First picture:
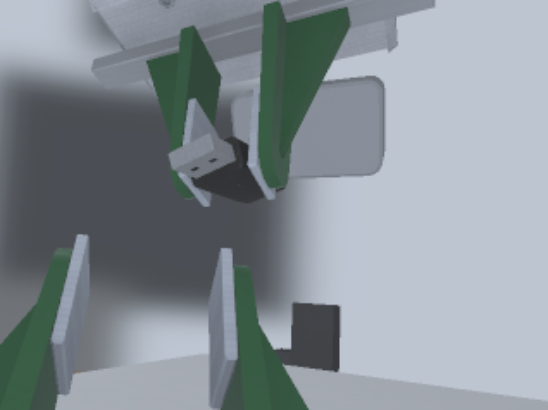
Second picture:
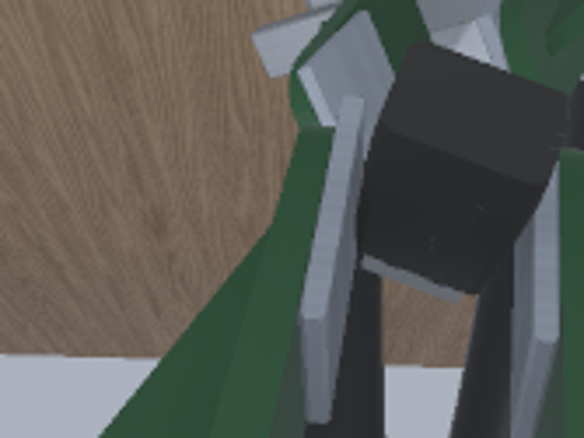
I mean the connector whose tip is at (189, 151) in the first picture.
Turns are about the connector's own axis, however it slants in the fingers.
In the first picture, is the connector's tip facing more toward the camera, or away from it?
Toward
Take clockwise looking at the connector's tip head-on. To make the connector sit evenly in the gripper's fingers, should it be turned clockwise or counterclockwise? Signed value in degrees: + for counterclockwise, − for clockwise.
-14
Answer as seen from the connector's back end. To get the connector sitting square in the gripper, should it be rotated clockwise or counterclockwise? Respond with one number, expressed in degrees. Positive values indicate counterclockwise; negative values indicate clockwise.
+14
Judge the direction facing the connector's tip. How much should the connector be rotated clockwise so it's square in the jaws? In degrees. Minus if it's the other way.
+14
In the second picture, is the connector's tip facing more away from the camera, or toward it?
Away
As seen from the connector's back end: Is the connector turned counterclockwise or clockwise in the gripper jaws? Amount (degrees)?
Clockwise, 14°
